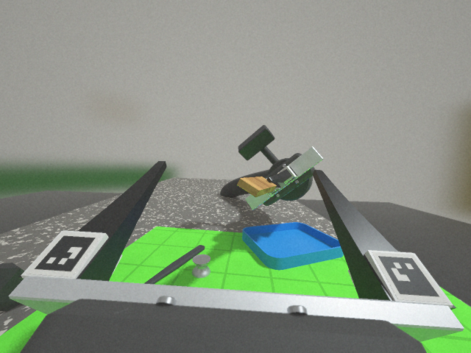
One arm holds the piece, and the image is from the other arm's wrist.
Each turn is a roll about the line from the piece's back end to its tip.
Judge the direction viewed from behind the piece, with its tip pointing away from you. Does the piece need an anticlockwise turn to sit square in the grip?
Yes
